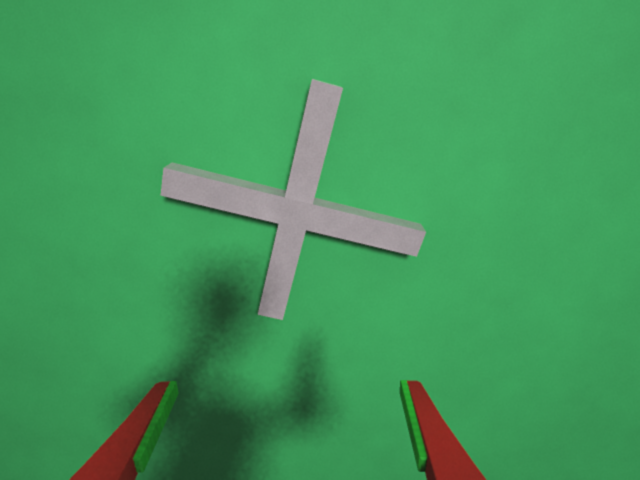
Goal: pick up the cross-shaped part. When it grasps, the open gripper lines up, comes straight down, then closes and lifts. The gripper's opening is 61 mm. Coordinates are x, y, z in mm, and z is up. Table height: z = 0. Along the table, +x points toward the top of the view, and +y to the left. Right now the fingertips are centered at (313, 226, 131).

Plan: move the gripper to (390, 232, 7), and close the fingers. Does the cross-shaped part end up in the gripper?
No.

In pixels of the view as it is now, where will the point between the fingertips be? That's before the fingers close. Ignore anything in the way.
(292, 76)

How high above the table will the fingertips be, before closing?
7 mm
